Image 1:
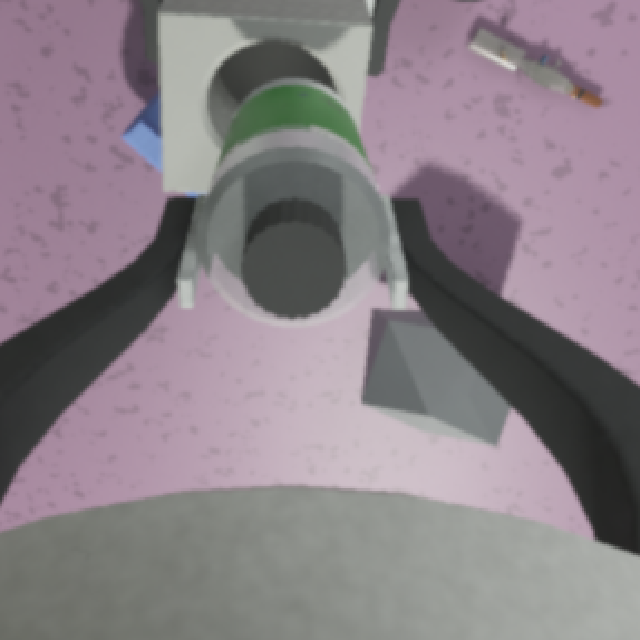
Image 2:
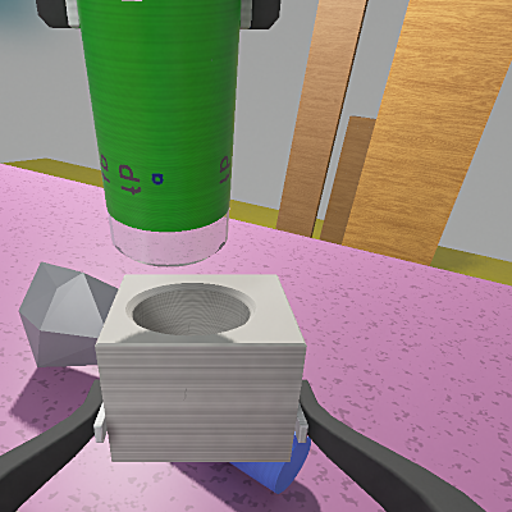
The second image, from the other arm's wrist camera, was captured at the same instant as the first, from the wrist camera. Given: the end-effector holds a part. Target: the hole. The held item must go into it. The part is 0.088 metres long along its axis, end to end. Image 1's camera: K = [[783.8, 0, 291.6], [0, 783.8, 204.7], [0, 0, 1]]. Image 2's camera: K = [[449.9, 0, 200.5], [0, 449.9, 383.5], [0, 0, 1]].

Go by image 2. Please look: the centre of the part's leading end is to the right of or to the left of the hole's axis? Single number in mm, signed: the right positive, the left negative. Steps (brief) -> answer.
Leading end at (170, 239), hole at (191, 306)
Gap along the axis ≈ 21.4 mm
Pushed straight in, it lands at (172, 306)
Its miss has a component of 18.6 px to the left
Scale that way ≈ 3.08 px/mm
Offset = 18.6 / 3.08 = 6.0 mm
=> -6.0
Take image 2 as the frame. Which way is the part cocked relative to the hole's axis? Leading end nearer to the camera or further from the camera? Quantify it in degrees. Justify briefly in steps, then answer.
If it were straight, the part would be seen about 75° from end-on
It's seen about 62° from end-on
Its tail end leans 75 - 62 = 13° nearer to the camera, so its leading end points further from the camera
=> 13° further
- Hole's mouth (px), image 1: (272, 107)
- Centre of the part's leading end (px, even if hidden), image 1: (293, 141)
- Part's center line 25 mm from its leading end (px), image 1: (293, 166)
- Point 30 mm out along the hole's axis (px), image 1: (269, 155)
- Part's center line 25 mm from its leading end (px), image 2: (166, 150)
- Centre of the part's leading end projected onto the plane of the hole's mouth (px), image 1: (293, 107)
